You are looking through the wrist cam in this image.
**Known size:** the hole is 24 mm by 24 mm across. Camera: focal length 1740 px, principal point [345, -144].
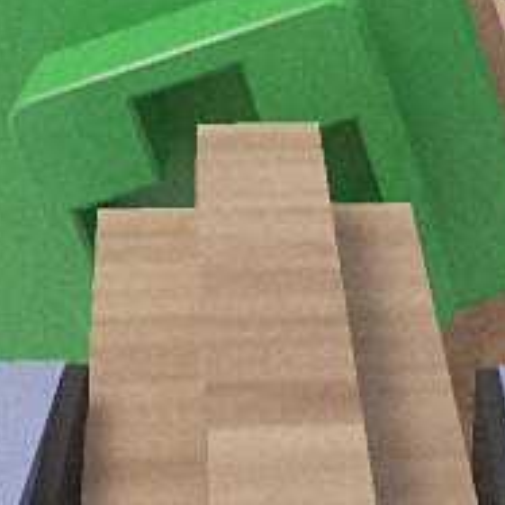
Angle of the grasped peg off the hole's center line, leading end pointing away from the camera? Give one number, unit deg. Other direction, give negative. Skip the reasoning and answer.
-15.3
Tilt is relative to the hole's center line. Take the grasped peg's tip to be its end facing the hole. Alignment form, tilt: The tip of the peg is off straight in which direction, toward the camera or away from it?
The tip is off straight by 15.3° toward the camera.
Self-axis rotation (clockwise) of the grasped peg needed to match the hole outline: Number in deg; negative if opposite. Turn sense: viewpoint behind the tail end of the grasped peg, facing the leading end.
-19.9
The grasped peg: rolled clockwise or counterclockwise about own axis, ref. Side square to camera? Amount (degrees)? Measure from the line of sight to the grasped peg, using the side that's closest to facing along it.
4.9° clockwise
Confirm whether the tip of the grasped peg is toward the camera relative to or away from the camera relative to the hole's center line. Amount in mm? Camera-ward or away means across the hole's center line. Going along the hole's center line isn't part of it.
0.4 mm toward
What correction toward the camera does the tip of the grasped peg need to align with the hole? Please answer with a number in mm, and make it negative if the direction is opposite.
-0.4
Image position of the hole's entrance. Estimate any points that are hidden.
[235, 218]
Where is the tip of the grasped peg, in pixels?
[254, 255]
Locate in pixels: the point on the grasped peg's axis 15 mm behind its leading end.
[265, 387]
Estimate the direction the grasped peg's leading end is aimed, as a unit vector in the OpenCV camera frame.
[-0.10, -0.40, 0.91]
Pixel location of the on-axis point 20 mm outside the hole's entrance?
[224, 316]
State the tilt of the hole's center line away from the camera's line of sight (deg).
19.9
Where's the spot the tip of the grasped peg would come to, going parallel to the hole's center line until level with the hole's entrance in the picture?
[257, 215]
